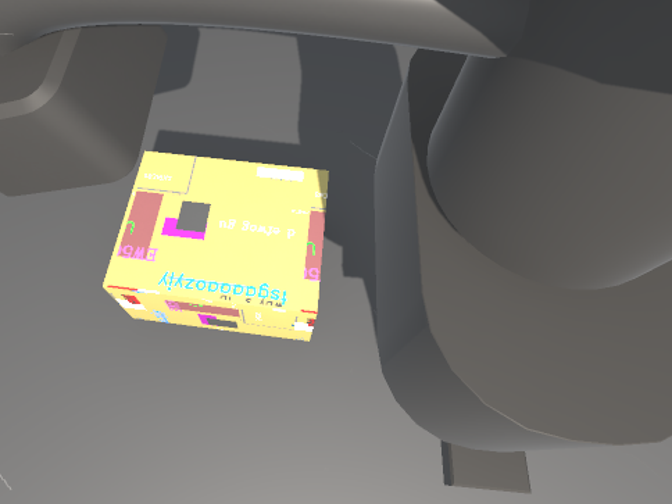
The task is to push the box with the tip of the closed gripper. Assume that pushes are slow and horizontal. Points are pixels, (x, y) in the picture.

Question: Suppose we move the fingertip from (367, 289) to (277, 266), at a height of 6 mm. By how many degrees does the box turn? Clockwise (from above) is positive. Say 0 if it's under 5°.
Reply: 0
